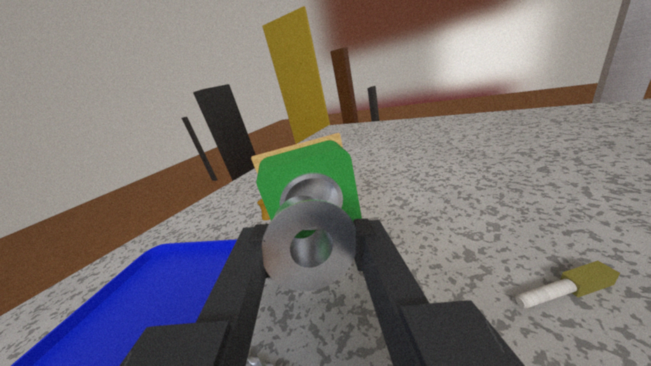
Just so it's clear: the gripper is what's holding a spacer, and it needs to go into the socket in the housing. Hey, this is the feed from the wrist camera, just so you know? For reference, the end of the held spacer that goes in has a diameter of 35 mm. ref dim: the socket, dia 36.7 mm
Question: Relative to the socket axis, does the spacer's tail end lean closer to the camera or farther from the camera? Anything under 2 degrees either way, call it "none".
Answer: Closer

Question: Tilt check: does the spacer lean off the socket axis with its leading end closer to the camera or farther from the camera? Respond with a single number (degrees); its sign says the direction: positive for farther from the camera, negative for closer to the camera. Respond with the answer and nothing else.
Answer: 11
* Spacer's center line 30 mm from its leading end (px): [310, 245]

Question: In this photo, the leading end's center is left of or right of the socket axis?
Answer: Left
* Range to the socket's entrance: 15.1 cm

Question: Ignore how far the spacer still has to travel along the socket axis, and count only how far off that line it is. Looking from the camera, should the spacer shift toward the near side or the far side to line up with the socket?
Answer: Near side

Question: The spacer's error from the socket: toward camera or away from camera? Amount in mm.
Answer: Away from camera, 3.9 mm.

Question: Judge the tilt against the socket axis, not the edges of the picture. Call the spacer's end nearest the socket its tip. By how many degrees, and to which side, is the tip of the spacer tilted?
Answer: 4° to the left

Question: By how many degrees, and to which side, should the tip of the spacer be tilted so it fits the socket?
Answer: 4° to the right
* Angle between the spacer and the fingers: 13 degrees
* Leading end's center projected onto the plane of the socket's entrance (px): [299, 212]
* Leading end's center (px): [302, 222]
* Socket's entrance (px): [312, 203]
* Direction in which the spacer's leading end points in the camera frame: [-0.25, -0.20, 0.95]
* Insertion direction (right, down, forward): [-0.21, -0.39, 0.90]
